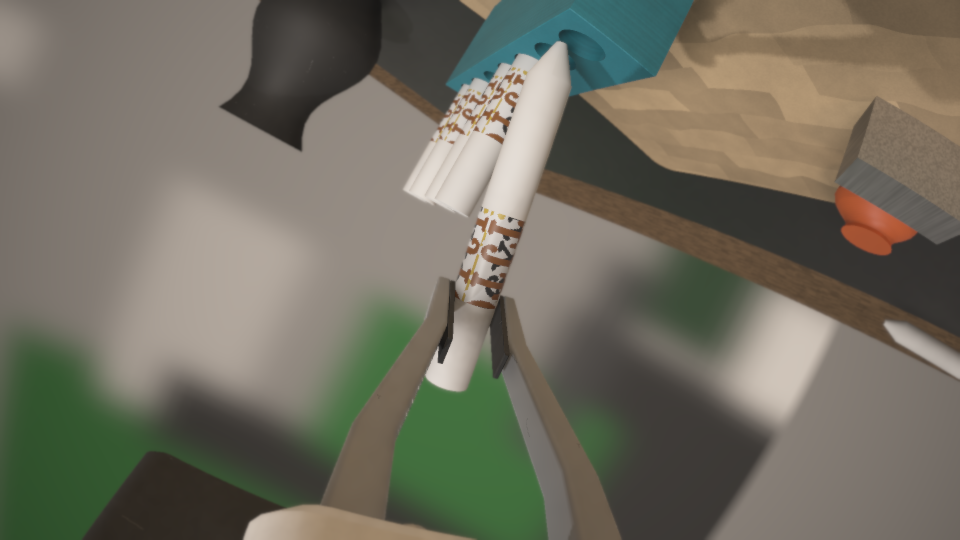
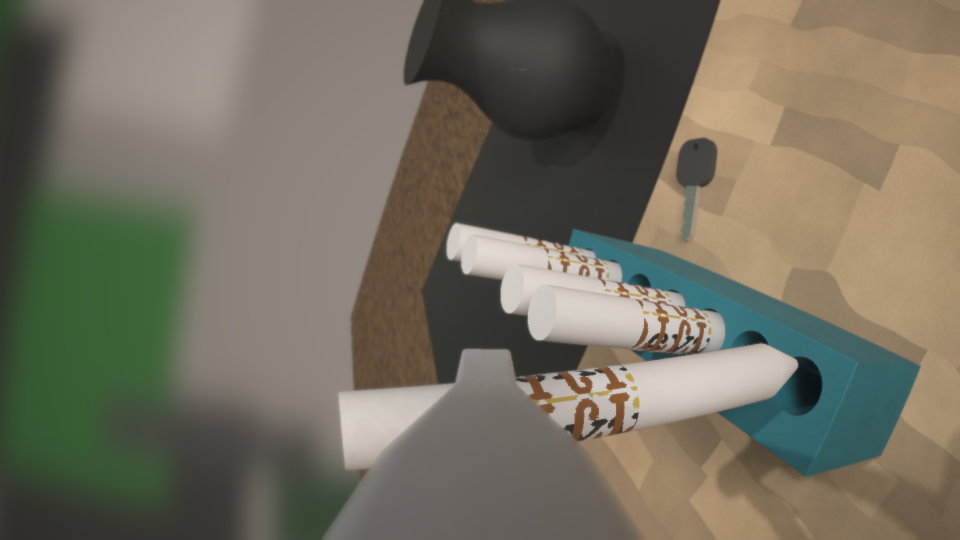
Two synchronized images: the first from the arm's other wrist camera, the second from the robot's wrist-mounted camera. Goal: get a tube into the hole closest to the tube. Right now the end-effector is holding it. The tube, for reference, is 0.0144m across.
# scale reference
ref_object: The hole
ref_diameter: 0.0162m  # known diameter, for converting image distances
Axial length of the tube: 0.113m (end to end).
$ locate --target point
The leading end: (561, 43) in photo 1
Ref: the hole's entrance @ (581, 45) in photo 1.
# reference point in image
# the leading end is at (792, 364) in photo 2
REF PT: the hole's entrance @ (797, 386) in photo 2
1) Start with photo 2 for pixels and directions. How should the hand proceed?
Swing the tube's back end 10° toward the top of the picture and 7° toward the viewer, pivoting on its leading end. Move the tube 5.8 mm toward the bottom of the picture and 0.6 mm toward the viewer. Then slide it straight in.
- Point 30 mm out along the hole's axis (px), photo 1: (537, 124)
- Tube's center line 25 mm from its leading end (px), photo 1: (536, 116)
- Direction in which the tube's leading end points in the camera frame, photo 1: [0.32, -0.94, -0.15]
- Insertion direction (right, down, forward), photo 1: [0.49, -0.87, -0.03]
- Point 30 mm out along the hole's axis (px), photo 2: (732, 385)
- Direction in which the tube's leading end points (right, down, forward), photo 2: [0.96, -0.03, 0.29]
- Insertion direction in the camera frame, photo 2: [0.91, 0.15, 0.38]
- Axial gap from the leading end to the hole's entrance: 2.3 mm
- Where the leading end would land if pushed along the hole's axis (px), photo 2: (797, 364)
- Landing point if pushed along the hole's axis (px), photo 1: (565, 38)
